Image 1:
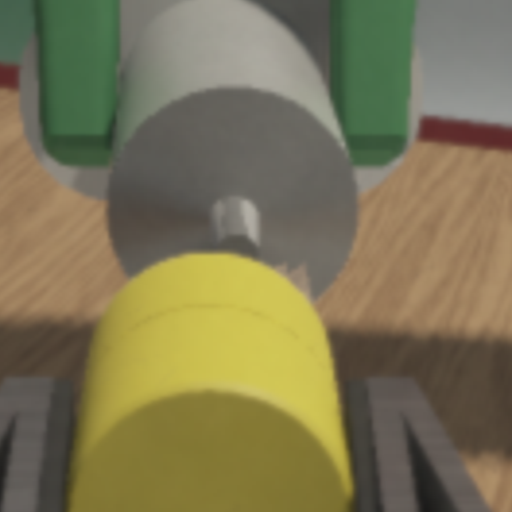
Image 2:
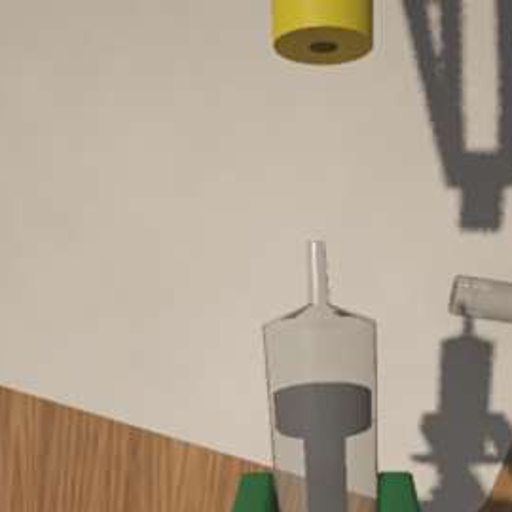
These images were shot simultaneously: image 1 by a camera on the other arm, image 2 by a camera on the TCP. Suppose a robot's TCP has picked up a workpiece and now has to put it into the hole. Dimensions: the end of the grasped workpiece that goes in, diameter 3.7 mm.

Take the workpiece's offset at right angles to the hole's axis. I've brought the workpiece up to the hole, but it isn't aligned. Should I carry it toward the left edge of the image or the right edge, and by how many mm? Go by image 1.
The left edge, 2.0 mm
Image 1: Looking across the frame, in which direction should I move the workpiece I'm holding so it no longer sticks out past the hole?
To the left.
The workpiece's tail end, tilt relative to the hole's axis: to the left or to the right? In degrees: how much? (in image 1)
left, 1 deg
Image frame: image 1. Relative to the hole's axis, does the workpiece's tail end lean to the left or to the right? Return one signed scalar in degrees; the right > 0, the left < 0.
-1
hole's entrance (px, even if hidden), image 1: [209, 369]
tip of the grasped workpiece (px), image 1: [237, 254]
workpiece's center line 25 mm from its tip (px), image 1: [229, 174]
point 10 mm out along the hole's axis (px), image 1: [209, 320]
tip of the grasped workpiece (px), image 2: [315, 242]
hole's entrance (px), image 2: [323, 47]
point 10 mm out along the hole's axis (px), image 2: [325, 127]
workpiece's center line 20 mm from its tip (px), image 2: [321, 366]
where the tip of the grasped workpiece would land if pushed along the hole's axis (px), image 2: [309, 47]
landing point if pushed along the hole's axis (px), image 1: [242, 367]
